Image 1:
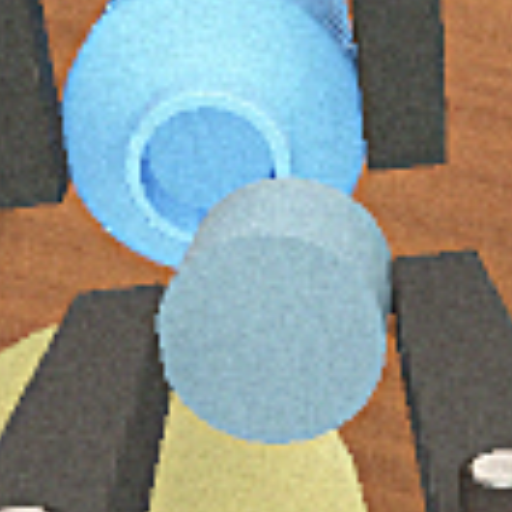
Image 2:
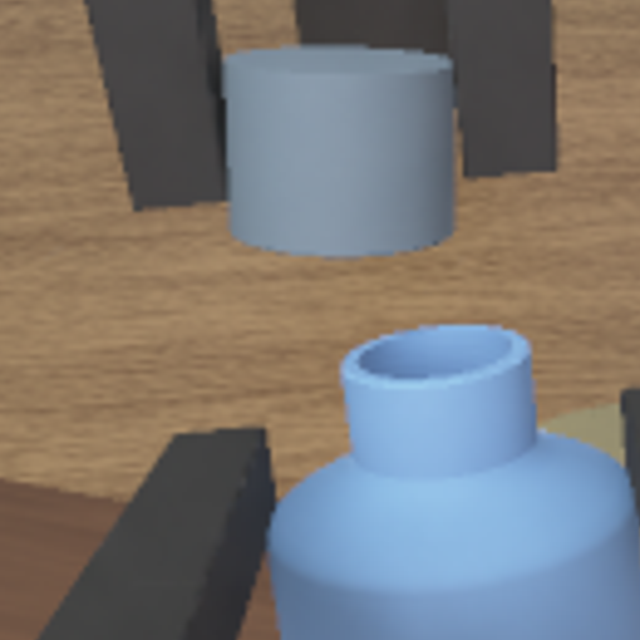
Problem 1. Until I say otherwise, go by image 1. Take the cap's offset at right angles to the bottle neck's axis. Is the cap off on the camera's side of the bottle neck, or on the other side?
the other side
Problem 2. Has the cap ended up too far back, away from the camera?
Yes
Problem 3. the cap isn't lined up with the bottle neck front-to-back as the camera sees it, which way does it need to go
forward, toward the camera
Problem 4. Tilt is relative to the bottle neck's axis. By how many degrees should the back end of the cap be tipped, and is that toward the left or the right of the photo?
6°, toward the right.
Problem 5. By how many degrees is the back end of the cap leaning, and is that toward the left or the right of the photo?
6°, toward the left.
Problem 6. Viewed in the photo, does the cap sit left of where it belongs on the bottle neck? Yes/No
No
